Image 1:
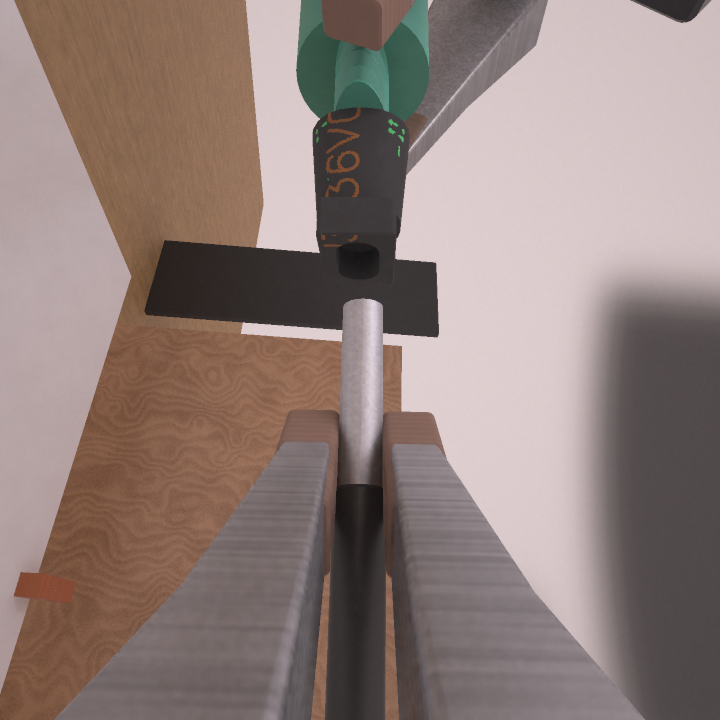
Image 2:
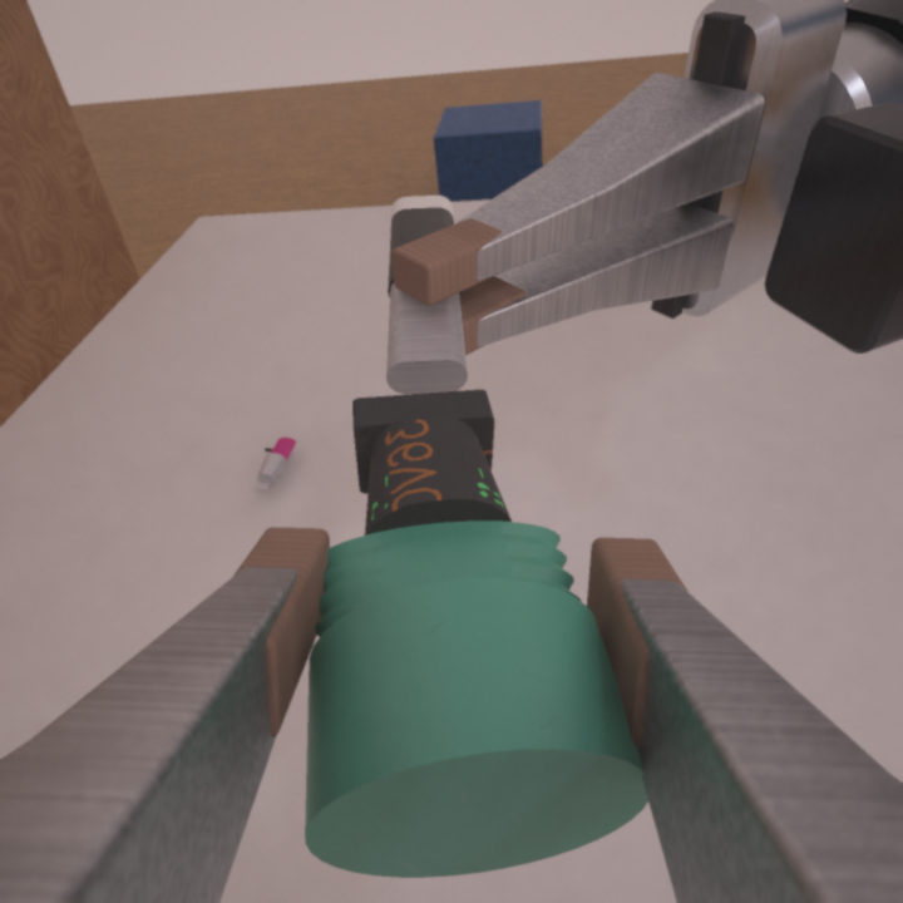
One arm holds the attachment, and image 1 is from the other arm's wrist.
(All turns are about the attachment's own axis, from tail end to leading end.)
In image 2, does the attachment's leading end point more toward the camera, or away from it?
away
